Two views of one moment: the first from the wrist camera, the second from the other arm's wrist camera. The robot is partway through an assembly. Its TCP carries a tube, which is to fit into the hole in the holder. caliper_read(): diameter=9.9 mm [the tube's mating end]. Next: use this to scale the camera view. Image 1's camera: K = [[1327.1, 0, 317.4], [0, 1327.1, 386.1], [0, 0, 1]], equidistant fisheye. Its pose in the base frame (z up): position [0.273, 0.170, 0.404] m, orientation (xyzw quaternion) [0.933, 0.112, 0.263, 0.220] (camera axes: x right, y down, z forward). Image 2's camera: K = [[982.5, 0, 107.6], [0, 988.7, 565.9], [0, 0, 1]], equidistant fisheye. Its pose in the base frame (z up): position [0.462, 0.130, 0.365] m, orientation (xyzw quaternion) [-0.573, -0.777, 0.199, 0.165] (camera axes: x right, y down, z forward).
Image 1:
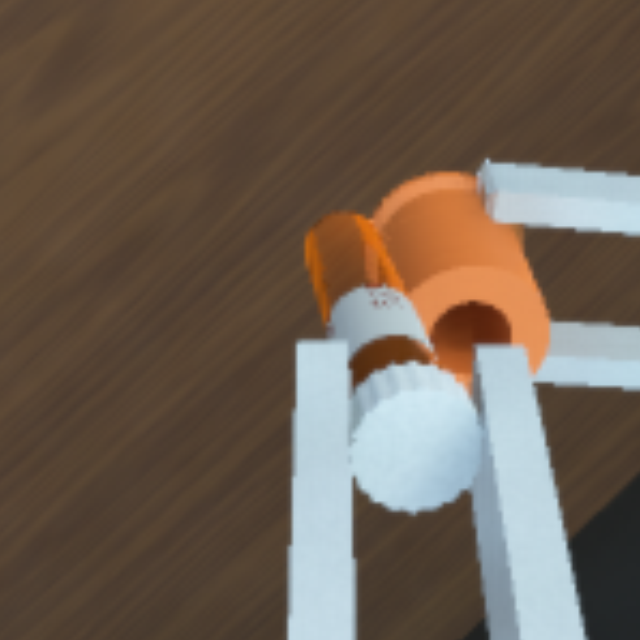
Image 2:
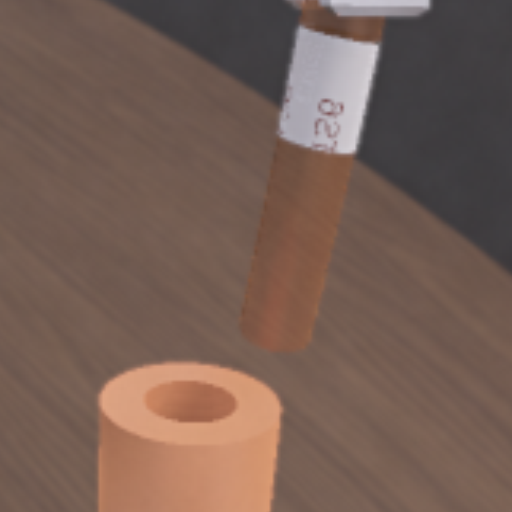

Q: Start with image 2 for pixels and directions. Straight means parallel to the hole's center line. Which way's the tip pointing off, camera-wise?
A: Away from the camera.

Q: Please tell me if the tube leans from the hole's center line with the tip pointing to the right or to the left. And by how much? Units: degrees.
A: 7° left

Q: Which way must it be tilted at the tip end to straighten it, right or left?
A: right

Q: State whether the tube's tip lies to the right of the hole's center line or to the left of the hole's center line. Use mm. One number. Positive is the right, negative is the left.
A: 10

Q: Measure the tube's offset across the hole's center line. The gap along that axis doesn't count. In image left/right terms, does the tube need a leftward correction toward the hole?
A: Yes

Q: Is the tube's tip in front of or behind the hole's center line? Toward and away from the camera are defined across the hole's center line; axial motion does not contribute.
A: Behind

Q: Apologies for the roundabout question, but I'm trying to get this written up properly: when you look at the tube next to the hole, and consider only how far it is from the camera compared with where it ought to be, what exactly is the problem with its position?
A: It's too far from the camera

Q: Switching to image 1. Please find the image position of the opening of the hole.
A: (470, 338)

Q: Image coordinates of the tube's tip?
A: (342, 246)

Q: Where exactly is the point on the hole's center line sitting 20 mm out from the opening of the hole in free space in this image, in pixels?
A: (493, 417)

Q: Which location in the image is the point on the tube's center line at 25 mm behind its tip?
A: (368, 316)

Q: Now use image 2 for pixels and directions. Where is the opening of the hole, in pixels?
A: (190, 401)

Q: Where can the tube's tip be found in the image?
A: (273, 337)

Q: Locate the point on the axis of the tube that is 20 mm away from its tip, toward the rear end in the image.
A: (303, 201)

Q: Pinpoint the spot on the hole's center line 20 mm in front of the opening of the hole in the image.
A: (198, 241)

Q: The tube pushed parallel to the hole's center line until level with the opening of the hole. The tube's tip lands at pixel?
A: (272, 342)

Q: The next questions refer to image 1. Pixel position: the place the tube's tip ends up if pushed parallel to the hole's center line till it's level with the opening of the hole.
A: (341, 244)

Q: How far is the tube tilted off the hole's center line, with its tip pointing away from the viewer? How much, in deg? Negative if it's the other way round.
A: 5

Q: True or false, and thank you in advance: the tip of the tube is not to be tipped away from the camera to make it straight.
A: True
